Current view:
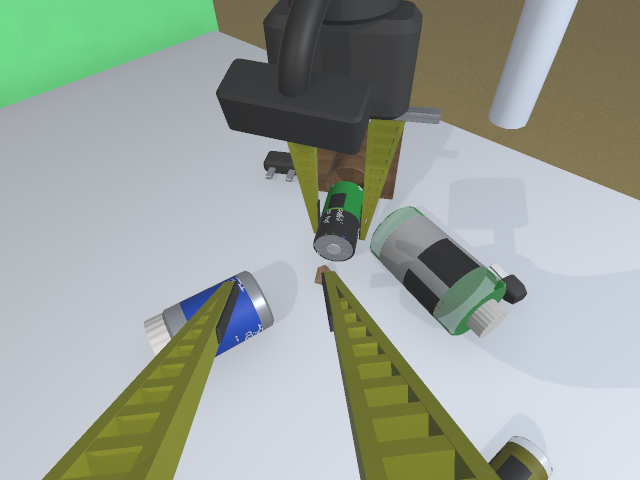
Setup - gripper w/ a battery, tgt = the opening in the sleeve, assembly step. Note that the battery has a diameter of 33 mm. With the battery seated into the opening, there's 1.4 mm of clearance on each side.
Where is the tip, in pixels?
(346, 195)
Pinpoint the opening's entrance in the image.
(348, 186)
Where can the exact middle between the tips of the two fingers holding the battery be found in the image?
(339, 234)
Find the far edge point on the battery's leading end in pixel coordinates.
(343, 208)
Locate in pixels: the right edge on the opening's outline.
(368, 190)
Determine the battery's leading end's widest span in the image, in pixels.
38 px
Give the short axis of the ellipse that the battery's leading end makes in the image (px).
28 px
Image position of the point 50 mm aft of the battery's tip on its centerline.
(336, 237)
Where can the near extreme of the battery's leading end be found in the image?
(350, 181)
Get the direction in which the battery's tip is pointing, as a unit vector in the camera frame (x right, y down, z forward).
[0.21, -0.74, 0.64]
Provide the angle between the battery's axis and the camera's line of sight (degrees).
43 degrees
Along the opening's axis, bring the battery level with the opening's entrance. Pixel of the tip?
(348, 187)
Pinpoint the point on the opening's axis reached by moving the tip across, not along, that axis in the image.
(346, 194)
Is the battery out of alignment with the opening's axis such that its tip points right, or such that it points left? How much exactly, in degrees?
0 degrees
